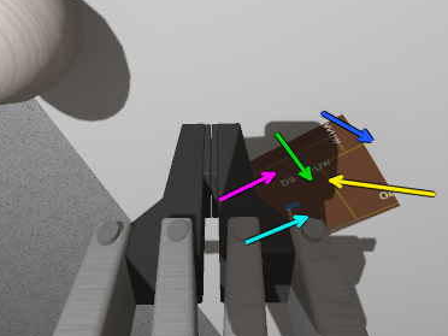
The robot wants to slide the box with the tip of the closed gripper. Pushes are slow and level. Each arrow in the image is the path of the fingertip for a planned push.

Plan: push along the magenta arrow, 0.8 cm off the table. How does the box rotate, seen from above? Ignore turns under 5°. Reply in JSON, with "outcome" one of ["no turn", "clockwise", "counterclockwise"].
{"outcome": "clockwise"}
